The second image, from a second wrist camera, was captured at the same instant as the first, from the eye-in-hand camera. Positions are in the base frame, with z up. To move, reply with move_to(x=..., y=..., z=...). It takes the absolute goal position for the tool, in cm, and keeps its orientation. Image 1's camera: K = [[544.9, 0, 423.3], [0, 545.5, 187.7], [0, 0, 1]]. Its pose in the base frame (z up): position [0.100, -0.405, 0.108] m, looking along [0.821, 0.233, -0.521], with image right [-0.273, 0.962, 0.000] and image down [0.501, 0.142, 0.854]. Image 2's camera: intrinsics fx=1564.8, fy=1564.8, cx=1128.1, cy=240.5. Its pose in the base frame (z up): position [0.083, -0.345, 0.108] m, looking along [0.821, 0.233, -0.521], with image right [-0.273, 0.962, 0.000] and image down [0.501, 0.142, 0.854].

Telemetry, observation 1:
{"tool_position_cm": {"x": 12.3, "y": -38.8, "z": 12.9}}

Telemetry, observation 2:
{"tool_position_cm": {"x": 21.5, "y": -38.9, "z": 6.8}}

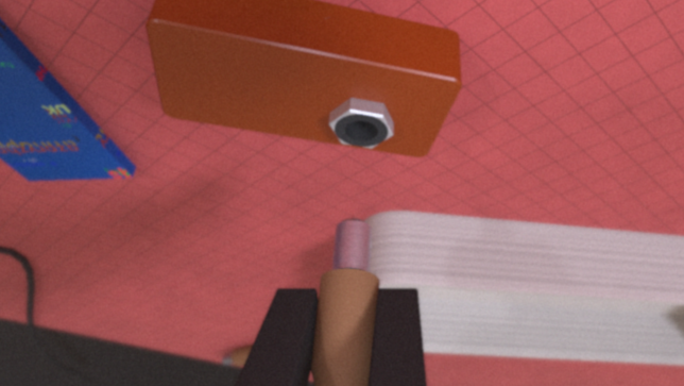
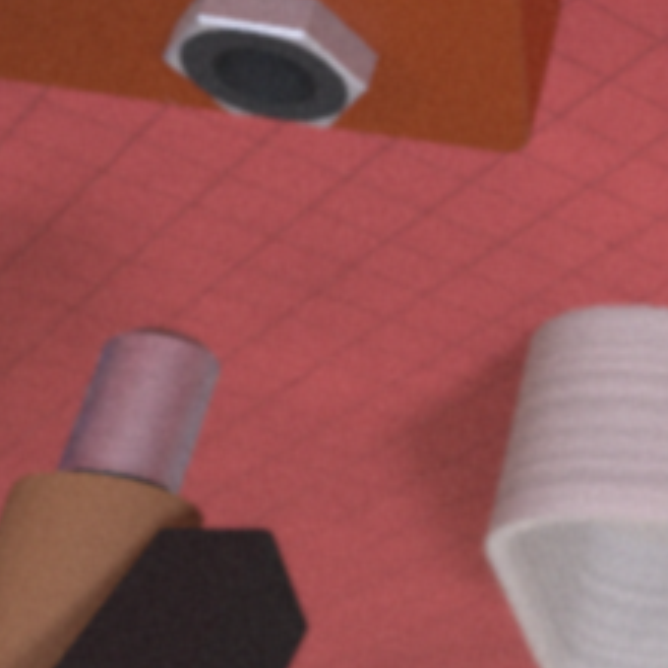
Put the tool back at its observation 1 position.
move_to(x=12.3, y=-38.8, z=12.9)
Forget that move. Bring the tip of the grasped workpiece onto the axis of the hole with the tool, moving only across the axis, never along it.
move_to(x=21.5, y=-38.9, z=6.8)
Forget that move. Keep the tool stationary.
move_to(x=21.5, y=-38.9, z=6.8)
